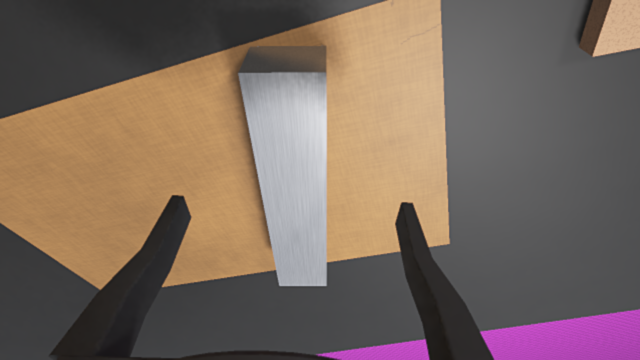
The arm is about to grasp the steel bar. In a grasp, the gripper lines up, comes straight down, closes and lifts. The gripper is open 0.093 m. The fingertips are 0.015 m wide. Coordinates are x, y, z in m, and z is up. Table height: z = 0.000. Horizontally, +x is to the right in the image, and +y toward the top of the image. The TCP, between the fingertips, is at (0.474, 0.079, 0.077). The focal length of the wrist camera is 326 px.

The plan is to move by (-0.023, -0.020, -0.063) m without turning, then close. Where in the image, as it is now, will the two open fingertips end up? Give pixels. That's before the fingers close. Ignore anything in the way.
(191, 152) and (339, 157)

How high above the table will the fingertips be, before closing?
0.014 m

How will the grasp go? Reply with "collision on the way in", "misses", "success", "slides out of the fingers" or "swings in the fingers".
swings in the fingers

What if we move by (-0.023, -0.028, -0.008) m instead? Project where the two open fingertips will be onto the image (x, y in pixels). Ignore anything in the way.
(164, 232) and (342, 237)

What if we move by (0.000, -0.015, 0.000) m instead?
(196, 227) and (392, 233)

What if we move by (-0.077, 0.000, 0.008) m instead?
(2, 218) and (221, 225)
